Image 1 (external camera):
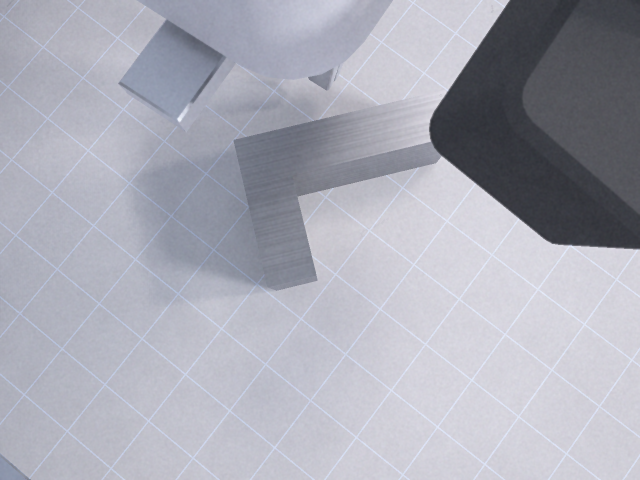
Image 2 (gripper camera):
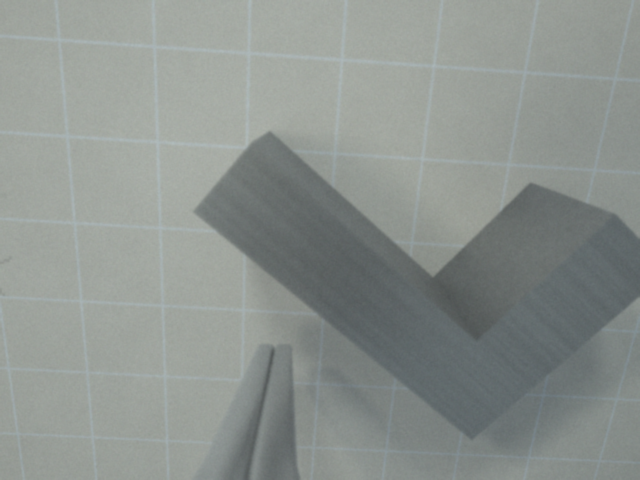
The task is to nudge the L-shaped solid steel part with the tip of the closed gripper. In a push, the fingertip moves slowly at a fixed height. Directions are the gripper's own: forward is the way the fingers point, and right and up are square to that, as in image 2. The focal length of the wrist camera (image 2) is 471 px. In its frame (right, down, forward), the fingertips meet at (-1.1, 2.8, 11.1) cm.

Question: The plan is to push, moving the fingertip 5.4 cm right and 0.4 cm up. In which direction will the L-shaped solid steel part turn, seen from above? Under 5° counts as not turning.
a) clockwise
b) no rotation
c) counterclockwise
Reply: c
